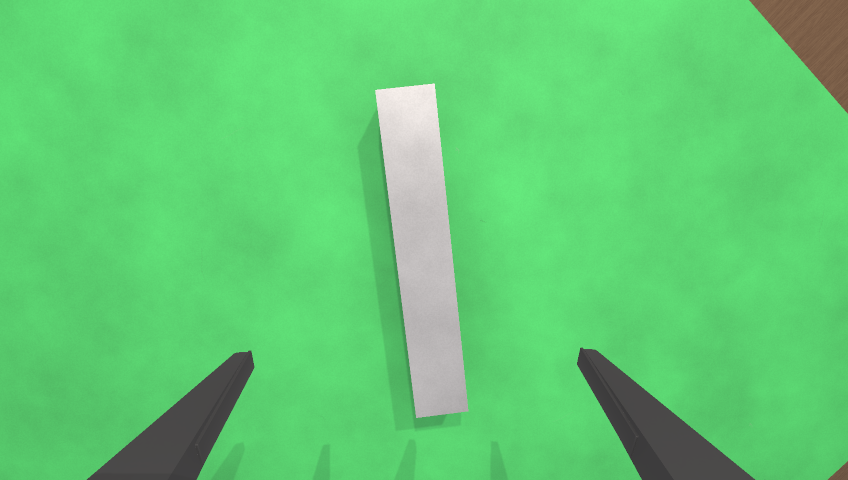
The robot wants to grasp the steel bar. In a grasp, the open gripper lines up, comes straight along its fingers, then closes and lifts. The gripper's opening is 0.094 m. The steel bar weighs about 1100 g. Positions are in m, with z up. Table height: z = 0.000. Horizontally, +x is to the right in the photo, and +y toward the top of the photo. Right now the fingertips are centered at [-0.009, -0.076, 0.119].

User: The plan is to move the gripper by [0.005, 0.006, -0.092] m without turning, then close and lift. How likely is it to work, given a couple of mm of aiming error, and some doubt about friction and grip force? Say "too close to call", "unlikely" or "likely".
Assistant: too close to call
